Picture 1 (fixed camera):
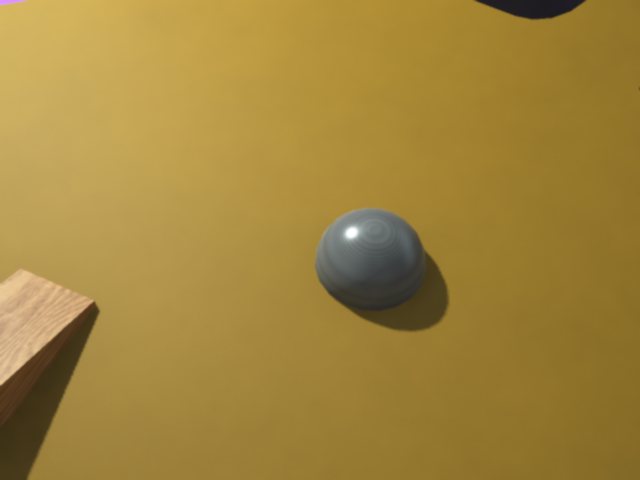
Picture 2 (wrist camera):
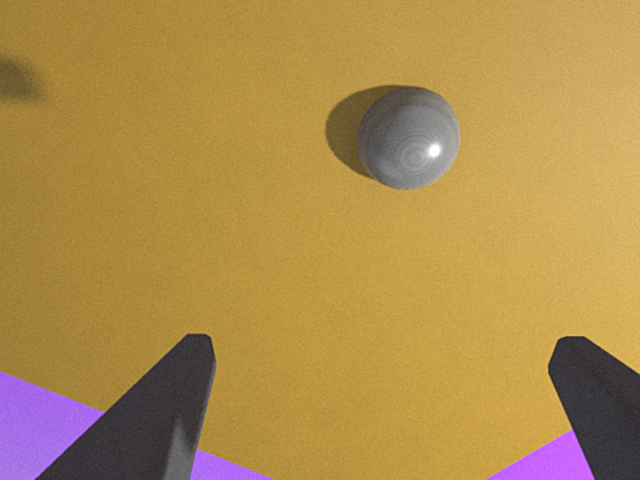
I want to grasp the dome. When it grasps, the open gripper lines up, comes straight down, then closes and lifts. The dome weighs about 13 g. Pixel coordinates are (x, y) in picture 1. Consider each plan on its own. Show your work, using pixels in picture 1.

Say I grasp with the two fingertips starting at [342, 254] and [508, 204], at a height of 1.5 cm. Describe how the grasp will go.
Way in: a finger hits the dome at [340, 249].
Answer: A finger hits the dome on the way in.

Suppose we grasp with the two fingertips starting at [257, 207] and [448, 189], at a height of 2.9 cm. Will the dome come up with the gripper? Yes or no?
Way in: clear.
Between the pads: nothing. They close 0.8 cm short of it.
Answer: No
